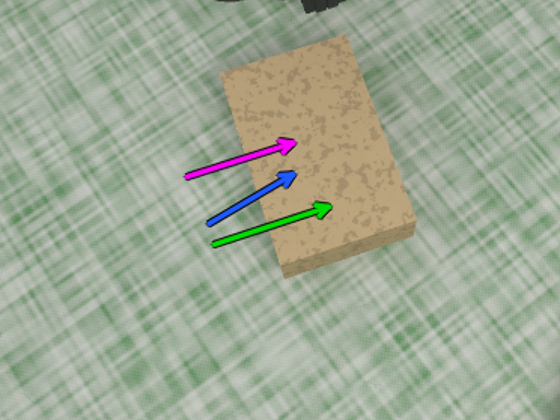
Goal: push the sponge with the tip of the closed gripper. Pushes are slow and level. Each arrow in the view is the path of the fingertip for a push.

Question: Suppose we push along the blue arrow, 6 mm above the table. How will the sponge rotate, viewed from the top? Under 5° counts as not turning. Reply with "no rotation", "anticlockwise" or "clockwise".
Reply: no rotation

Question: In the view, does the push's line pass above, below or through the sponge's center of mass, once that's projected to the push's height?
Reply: Through it

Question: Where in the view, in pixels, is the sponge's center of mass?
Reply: (315, 154)

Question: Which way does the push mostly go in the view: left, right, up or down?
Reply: right

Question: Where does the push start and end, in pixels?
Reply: From (208, 223) to (292, 174)
